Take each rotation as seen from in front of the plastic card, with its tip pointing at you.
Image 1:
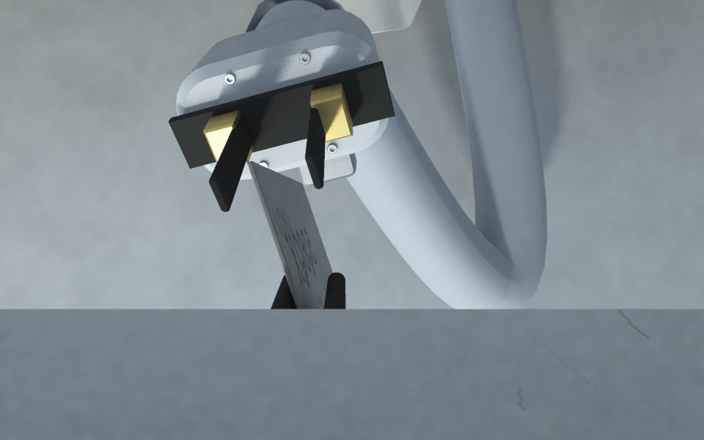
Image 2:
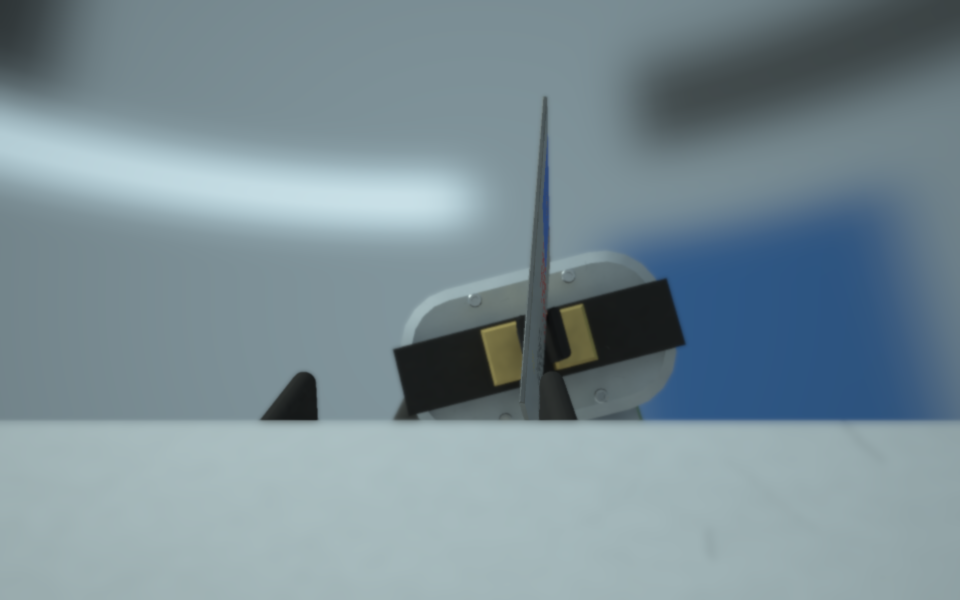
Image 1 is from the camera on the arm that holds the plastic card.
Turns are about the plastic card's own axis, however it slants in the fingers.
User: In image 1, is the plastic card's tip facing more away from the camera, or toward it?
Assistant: Away
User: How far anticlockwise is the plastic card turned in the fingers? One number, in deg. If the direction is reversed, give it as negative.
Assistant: -19
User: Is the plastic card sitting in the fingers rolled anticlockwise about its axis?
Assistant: No
